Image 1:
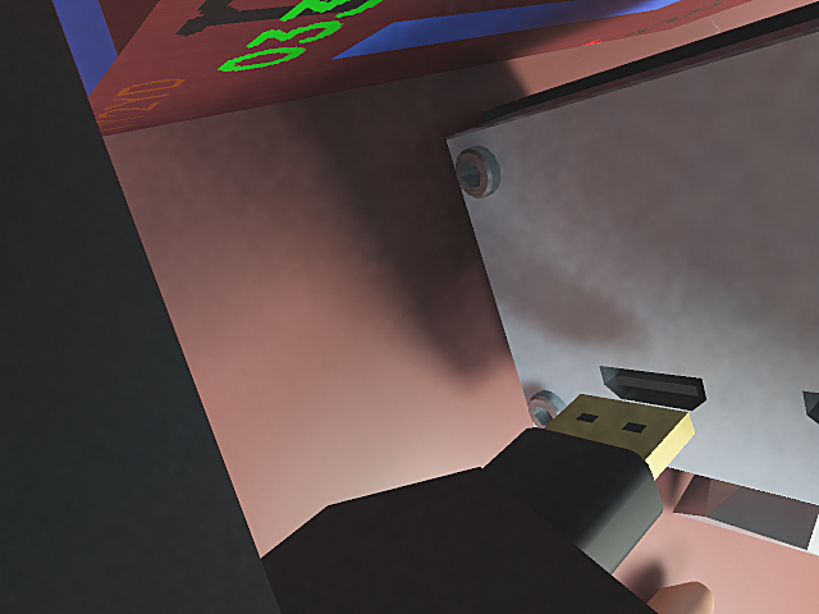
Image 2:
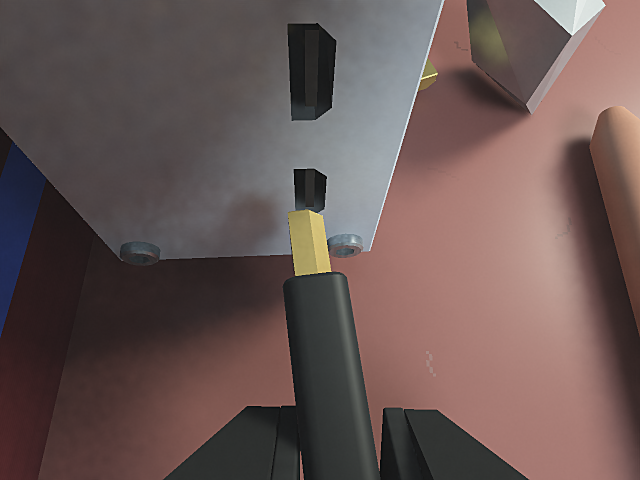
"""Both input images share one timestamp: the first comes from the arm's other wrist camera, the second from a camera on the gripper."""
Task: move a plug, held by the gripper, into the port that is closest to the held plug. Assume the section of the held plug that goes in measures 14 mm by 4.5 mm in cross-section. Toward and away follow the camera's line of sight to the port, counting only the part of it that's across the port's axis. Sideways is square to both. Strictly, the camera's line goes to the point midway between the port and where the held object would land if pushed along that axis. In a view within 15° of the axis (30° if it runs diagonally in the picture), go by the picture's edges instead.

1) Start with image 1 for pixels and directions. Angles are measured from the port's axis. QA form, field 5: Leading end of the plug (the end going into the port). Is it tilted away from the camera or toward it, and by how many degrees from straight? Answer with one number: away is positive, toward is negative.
-4°
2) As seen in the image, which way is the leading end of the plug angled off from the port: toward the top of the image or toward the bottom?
top
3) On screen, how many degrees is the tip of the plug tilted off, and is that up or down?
3°, up
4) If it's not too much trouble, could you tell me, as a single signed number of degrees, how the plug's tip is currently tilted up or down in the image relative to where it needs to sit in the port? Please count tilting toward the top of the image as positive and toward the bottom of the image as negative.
+3°
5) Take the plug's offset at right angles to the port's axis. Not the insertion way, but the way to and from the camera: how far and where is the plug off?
3.1 mm too close to the camera
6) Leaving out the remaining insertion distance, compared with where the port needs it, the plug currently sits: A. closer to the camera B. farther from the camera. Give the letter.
A
